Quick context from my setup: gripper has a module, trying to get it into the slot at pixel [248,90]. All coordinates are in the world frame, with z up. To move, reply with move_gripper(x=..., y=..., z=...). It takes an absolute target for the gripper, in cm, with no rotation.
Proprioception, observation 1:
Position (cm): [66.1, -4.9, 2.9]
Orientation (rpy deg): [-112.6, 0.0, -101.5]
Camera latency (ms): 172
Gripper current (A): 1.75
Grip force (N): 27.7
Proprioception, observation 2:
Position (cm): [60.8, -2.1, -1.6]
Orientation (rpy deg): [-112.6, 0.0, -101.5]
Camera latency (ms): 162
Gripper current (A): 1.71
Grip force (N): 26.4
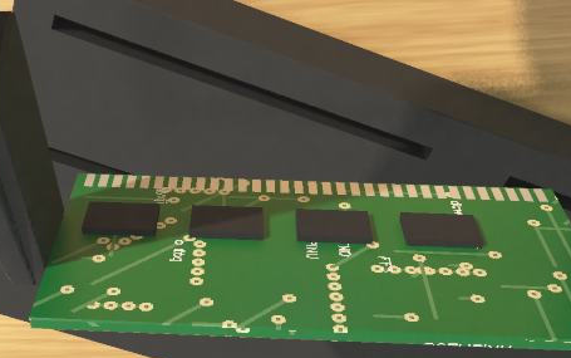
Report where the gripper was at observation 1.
[66.1, -4.9, 2.9]
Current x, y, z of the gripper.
[60.8, -2.1, -1.6]
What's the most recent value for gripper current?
1.71 A
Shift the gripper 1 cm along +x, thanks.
move_gripper(x=61.8, y=-2.1, z=-1.6)
